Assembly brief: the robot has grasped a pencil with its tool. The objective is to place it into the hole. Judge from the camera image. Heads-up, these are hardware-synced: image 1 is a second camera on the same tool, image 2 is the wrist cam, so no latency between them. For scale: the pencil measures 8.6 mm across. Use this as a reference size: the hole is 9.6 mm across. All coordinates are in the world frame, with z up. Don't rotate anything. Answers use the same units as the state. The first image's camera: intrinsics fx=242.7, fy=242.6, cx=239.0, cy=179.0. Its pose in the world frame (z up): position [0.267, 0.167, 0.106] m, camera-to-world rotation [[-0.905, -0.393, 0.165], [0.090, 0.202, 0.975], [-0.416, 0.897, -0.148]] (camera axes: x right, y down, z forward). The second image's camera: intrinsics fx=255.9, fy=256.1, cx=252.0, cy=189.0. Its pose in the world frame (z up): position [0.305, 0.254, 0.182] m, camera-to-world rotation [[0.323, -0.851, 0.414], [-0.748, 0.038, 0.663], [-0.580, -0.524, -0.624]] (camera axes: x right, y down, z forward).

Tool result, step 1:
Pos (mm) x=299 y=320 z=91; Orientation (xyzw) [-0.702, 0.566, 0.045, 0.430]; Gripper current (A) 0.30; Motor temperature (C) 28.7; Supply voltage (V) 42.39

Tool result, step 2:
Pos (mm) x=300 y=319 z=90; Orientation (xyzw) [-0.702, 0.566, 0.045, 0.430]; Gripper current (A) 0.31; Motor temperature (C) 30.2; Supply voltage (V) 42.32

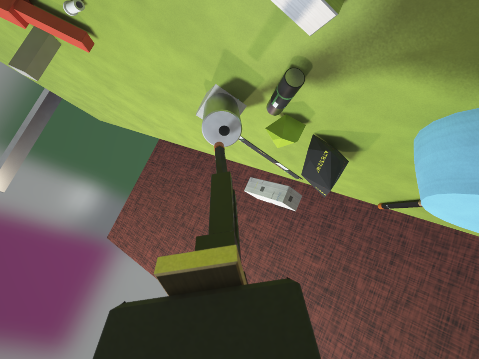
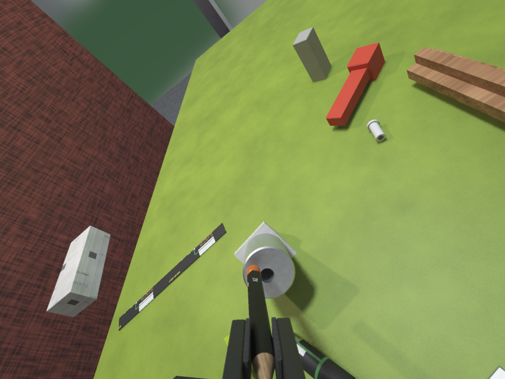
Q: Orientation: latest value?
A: [-0.702, 0.566, 0.045, 0.430]
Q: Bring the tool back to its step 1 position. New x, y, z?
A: x=299 y=320 z=91
